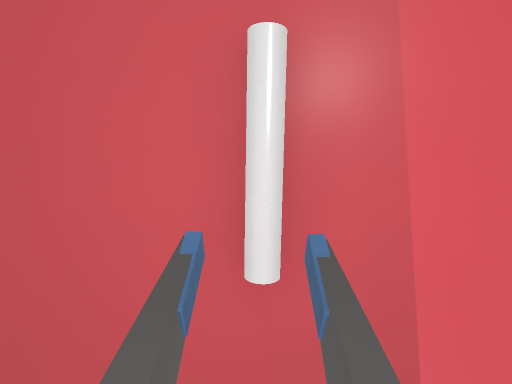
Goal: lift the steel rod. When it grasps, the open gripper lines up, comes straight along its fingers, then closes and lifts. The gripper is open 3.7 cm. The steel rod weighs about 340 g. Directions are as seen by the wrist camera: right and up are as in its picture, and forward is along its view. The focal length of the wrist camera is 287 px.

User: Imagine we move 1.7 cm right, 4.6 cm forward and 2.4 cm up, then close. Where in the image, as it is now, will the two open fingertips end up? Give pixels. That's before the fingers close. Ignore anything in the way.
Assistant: (251, 182) and (322, 184)

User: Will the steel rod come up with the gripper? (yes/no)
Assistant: no
